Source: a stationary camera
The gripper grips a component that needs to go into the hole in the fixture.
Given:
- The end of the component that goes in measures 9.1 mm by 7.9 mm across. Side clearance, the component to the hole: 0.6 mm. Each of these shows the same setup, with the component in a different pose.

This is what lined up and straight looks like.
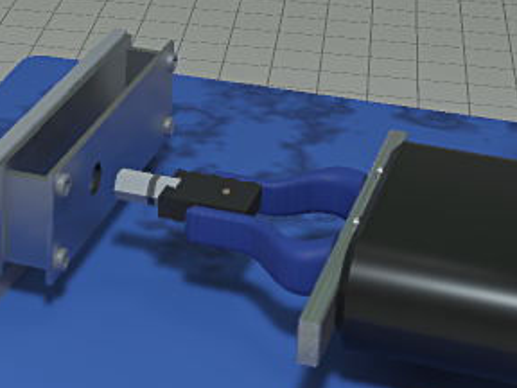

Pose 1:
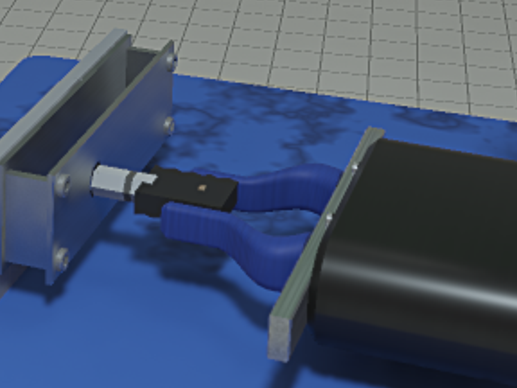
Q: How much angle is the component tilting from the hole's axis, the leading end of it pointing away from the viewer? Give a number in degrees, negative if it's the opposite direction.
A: 0
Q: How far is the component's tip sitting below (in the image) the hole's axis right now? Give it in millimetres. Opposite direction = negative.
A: 0
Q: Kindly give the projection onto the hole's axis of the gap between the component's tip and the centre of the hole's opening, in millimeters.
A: 0 mm
